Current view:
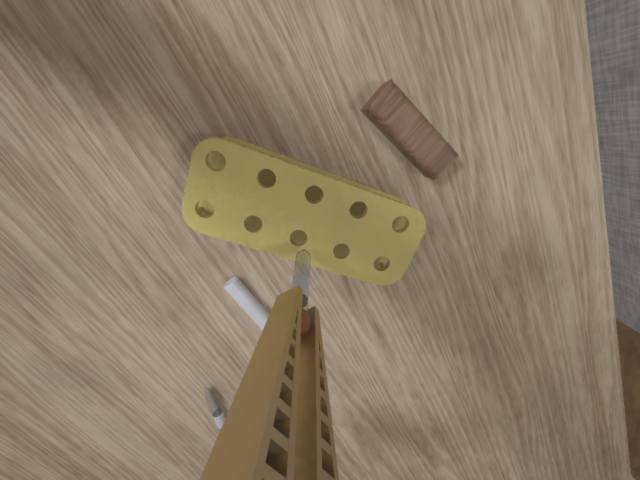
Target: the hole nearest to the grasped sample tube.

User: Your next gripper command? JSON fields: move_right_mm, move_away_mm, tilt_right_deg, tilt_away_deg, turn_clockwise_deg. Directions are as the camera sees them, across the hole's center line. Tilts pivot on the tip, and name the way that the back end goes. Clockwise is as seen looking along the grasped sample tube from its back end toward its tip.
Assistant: {"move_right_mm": -3.7, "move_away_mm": -6.2, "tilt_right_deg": 4, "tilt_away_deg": -6, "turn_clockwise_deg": 0}
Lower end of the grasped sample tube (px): (304,250)
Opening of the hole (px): (298,238)
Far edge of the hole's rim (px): (298,246)
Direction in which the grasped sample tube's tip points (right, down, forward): [0.00, -0.46, 0.89]
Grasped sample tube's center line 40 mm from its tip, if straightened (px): (305,277)
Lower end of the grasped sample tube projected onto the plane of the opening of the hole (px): (303,245)
